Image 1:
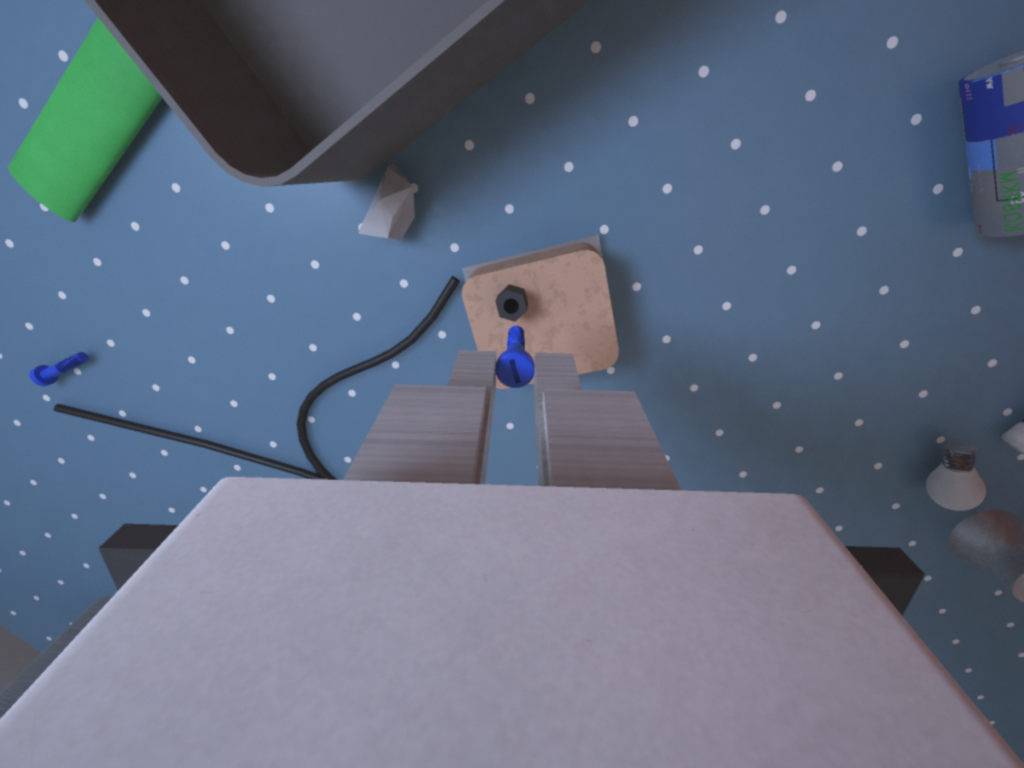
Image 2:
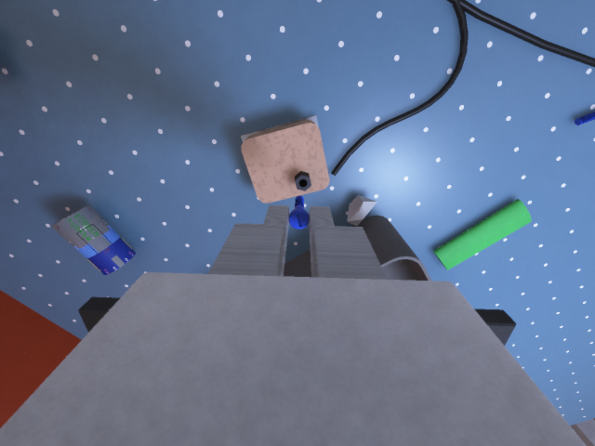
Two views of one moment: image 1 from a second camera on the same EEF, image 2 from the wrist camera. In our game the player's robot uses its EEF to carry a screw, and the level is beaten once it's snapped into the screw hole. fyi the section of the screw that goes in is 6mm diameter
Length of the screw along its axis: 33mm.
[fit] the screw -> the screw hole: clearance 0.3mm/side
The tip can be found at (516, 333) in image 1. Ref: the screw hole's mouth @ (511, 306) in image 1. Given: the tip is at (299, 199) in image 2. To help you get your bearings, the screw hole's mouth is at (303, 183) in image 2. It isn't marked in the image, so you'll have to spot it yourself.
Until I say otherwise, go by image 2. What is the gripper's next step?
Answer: Swing the screw's tail end 2.6 deg right, pivoting on its tip. Move the screw 4.1 mm right and 0.8 mm to the far side. Then push it straight in.
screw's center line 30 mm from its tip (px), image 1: (515, 367)
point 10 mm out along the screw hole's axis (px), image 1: (509, 312)
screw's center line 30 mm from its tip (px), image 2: (299, 218)
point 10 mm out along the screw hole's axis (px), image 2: (303, 187)
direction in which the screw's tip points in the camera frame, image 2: [0.02, -0.43, 0.90]
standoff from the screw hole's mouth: 34.8 mm
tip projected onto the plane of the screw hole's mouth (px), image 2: (297, 183)
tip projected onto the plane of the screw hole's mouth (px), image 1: (521, 307)
